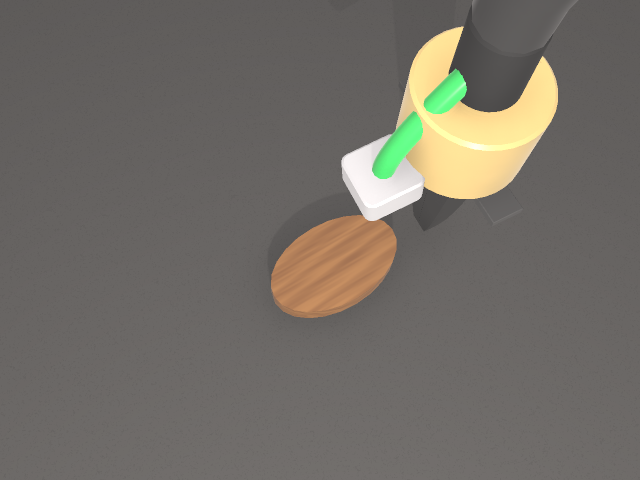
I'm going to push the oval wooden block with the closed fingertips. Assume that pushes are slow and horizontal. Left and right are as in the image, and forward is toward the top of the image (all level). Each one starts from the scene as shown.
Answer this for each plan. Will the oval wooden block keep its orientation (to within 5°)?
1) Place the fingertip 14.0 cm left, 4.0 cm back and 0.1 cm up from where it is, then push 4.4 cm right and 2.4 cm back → No
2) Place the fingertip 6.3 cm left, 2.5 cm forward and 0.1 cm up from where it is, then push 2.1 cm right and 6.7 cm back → No
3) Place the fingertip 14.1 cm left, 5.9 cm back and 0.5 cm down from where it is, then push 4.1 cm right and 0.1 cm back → No
